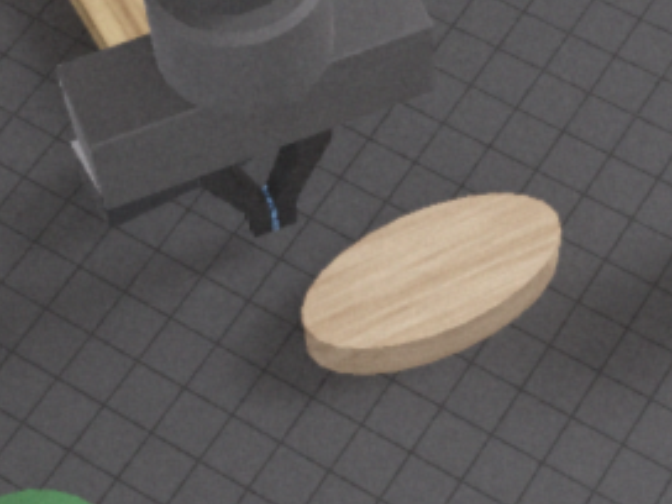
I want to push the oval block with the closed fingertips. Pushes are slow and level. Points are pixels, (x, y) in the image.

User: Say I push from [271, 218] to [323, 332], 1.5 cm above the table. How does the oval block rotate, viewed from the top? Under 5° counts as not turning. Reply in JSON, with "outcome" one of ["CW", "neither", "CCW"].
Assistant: {"outcome": "CCW"}
